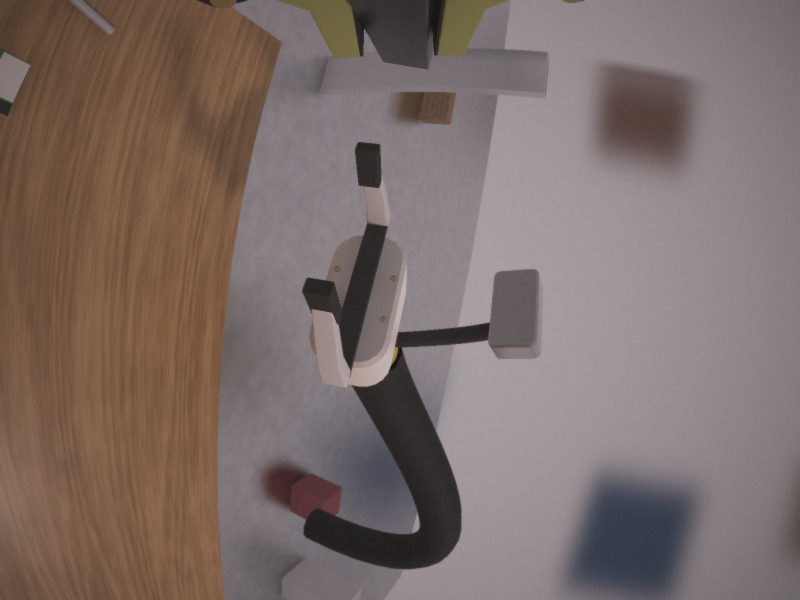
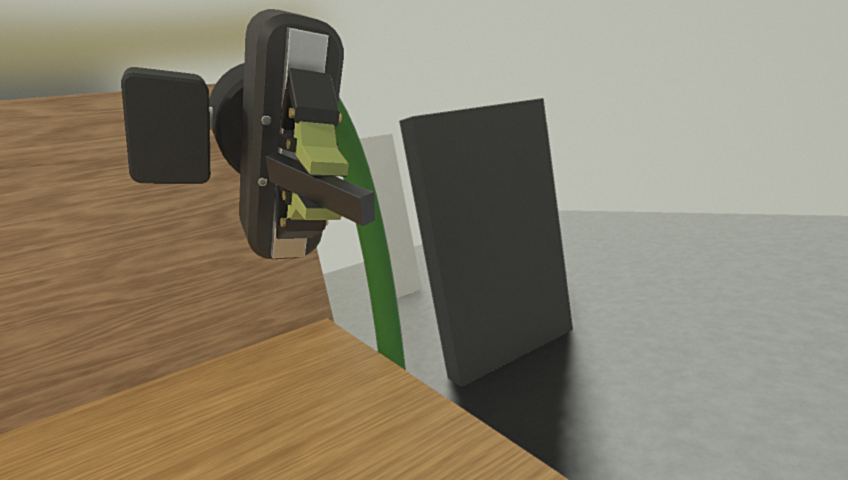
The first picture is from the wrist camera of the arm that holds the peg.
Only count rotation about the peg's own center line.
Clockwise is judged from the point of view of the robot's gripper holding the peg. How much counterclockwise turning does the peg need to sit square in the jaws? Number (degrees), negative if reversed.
11.8
